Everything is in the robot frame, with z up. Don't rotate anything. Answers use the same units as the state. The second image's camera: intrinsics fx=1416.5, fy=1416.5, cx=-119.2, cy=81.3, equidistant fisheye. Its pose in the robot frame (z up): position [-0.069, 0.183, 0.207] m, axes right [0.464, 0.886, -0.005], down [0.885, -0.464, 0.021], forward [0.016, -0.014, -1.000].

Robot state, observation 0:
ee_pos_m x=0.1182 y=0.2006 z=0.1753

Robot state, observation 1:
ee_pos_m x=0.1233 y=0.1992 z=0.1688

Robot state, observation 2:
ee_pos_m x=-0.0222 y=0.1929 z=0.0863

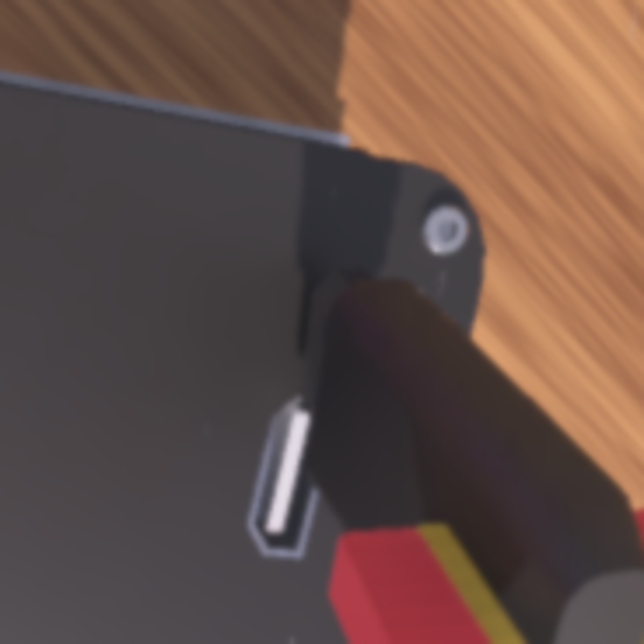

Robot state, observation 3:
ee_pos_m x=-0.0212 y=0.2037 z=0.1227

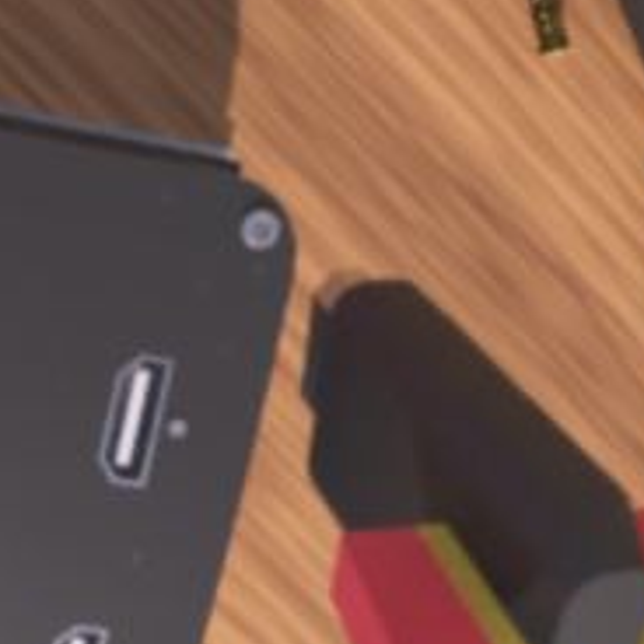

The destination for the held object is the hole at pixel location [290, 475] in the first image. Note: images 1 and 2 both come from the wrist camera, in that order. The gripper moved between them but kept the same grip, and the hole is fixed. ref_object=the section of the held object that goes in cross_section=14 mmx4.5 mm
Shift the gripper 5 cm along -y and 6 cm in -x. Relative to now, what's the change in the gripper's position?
x=-0.0600 y=-0.0500 z=0.0000

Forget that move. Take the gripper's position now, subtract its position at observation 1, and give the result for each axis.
x=-0.1445 y=0.0045 z=-0.0461
